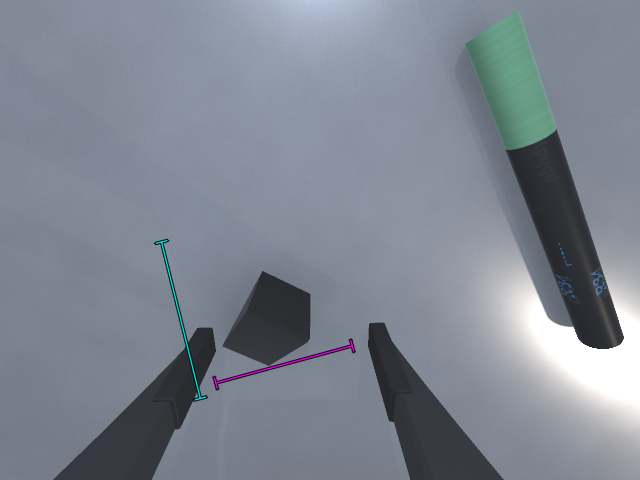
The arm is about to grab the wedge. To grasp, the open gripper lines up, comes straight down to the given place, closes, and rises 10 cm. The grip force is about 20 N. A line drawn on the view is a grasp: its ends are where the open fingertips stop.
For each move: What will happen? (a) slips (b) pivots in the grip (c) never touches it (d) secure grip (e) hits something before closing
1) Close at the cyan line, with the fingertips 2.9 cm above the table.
c
